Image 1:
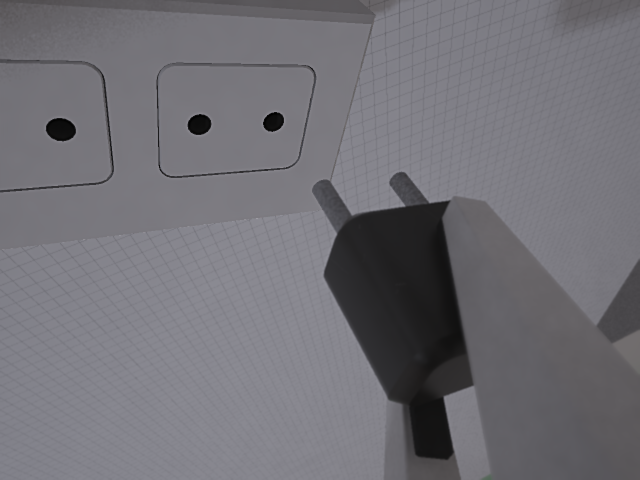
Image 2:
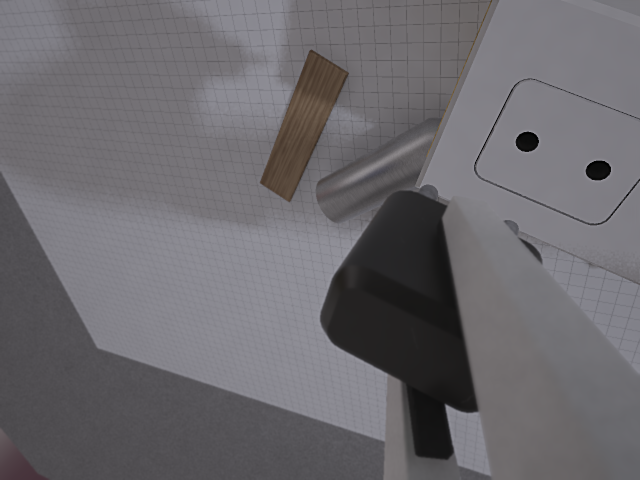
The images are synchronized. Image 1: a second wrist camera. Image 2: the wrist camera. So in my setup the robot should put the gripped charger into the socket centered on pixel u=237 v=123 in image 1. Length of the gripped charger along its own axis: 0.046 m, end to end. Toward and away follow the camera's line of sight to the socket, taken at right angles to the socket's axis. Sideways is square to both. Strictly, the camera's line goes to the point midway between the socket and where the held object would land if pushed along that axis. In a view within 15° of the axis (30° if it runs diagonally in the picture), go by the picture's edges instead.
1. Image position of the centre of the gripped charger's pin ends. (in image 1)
(360, 182)
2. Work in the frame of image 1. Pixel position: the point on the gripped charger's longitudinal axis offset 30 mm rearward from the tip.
(434, 288)
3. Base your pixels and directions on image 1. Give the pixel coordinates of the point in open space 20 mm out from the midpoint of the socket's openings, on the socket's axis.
(263, 171)
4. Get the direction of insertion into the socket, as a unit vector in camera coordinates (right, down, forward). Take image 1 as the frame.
[-0.40, -0.69, 0.61]
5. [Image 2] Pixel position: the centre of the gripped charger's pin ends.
(468, 209)
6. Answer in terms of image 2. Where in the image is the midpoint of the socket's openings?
(562, 156)
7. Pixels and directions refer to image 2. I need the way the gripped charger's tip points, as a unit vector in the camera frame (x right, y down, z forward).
[0.41, -0.53, 0.74]
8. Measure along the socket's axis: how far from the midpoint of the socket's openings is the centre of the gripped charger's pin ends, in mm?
33.2 mm
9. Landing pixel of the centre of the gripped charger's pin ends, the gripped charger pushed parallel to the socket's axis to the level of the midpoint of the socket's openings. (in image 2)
(492, 148)
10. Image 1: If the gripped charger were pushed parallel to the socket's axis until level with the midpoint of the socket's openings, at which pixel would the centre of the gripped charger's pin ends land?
(302, 103)
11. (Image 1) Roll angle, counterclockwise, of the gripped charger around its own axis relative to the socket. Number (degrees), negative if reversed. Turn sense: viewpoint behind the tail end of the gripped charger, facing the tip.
0
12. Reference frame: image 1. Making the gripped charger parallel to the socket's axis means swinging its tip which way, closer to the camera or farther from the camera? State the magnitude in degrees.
Farther, 2°
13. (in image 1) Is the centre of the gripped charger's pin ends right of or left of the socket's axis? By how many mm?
Right, 16.6 mm
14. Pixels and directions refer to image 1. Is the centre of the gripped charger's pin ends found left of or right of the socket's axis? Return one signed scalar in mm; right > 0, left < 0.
16.6
